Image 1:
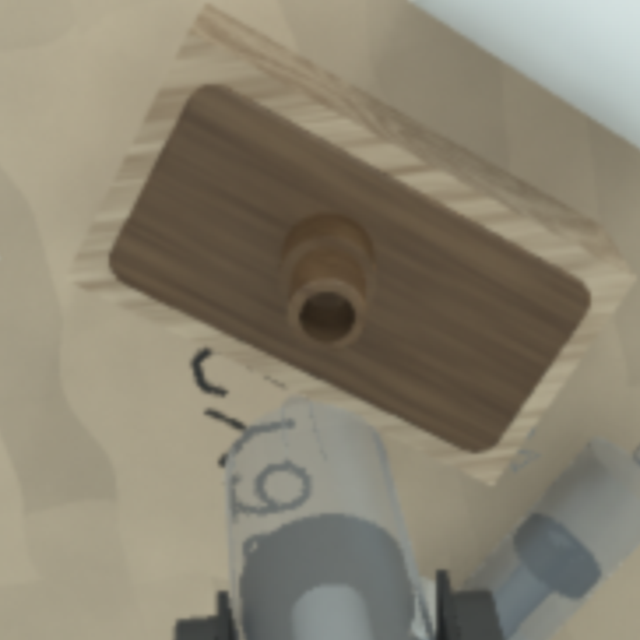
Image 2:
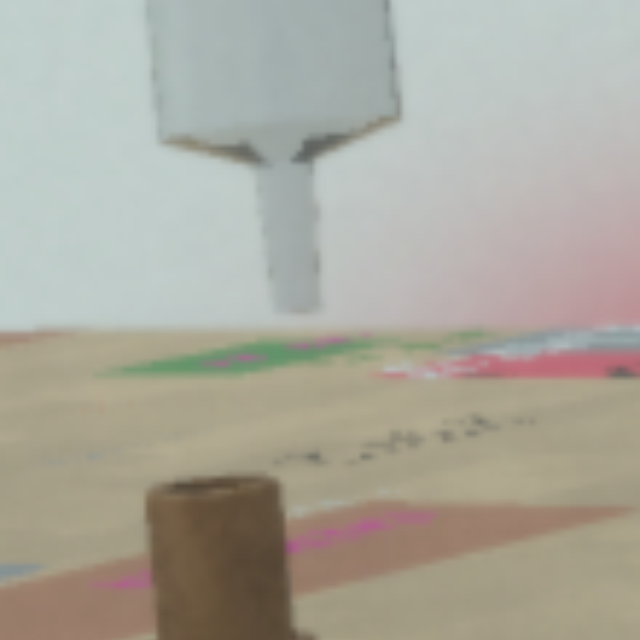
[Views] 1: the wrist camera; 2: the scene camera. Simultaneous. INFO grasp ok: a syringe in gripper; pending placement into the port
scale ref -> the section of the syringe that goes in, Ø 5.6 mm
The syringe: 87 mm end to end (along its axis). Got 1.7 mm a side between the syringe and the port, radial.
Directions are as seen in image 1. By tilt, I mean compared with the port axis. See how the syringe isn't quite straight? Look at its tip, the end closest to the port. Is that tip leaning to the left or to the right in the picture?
Left
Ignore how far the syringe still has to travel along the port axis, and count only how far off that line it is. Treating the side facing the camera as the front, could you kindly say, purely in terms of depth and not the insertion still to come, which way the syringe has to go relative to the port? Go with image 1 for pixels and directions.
Toward the front
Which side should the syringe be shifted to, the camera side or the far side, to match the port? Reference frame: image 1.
The camera side, 8.5 mm.
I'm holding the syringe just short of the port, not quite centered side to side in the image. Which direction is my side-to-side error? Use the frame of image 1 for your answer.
Leftward.
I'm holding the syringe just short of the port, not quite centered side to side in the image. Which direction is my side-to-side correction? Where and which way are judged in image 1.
Rightward.
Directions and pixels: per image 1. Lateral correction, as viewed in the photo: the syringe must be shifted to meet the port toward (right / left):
Right
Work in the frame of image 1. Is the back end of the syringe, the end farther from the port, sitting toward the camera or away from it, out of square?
Away from it
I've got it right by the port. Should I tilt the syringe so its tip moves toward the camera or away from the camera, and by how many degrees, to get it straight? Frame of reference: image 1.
Tip away from the camera, 4°
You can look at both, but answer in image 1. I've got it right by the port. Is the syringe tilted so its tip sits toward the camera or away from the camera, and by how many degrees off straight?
Tip toward the camera, 4°
